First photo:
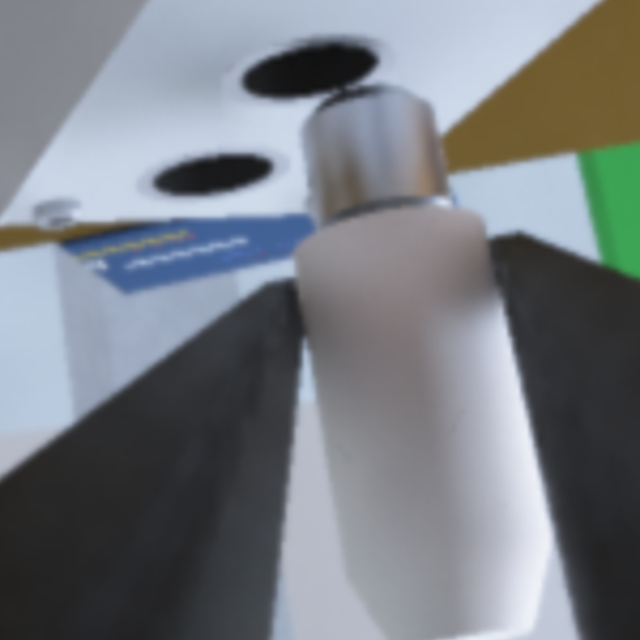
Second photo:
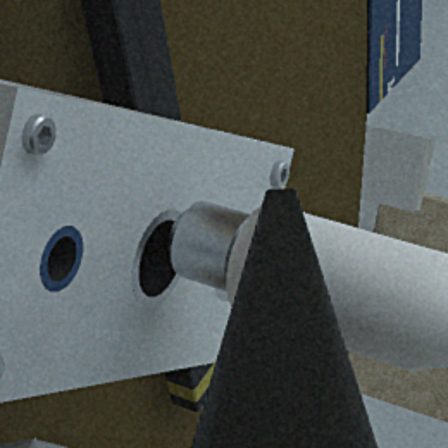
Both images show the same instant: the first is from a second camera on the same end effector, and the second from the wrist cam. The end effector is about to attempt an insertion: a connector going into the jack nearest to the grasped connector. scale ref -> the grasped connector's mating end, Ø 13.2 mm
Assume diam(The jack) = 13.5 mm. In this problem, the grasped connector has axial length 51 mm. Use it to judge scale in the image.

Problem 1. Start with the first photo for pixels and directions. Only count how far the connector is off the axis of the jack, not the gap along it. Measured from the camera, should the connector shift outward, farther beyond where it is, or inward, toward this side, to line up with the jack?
Inward
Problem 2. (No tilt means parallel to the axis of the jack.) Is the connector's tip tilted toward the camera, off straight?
No.
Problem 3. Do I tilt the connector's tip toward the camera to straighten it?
Yes.
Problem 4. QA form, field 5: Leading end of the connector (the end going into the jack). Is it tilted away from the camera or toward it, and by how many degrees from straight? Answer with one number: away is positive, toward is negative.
1.7°
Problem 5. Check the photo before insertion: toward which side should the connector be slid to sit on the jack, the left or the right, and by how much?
The left, 5 mm
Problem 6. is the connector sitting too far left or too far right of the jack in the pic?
too far right
